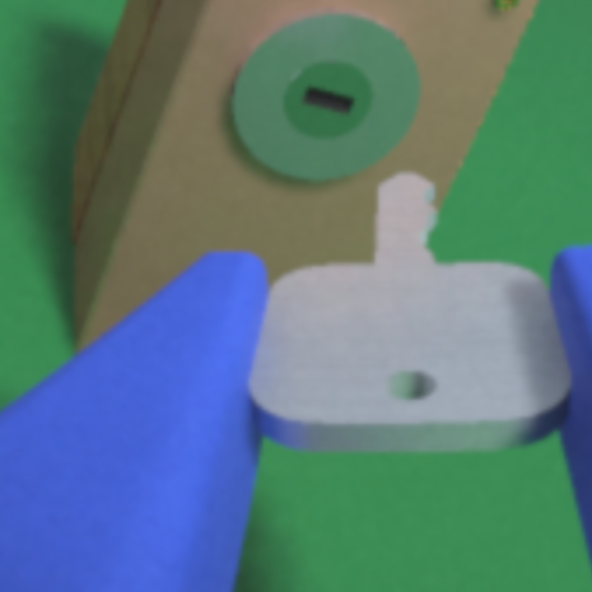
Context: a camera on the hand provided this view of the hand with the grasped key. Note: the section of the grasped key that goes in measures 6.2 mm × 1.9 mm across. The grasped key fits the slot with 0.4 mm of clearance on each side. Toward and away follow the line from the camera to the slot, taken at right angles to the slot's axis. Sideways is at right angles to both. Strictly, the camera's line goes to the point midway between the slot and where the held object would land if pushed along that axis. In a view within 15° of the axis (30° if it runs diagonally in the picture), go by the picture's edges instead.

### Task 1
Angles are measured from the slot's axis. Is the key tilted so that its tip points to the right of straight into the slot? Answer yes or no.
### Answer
yes

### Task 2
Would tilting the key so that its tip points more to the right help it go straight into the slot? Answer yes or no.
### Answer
no

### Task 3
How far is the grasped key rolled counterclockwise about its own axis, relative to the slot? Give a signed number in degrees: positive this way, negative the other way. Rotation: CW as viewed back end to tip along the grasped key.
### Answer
22.8

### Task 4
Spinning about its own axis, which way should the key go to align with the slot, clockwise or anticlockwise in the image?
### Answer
It should go clockwise.

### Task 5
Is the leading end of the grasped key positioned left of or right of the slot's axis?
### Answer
right

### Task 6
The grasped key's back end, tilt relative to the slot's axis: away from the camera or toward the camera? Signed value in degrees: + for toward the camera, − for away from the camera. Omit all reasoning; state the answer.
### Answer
13.3

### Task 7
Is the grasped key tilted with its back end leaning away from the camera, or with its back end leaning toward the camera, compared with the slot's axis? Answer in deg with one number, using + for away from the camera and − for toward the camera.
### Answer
-13.3
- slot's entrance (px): [328, 100]
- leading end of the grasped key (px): [406, 181]
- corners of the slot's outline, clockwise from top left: [308, 85], [355, 97], [348, 114], [300, 102]
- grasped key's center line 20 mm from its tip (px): [408, 266]
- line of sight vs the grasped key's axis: 24.9°
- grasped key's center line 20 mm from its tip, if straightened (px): [461, 285]
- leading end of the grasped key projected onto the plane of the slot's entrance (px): [359, 89]
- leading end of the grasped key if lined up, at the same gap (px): [369, 195]
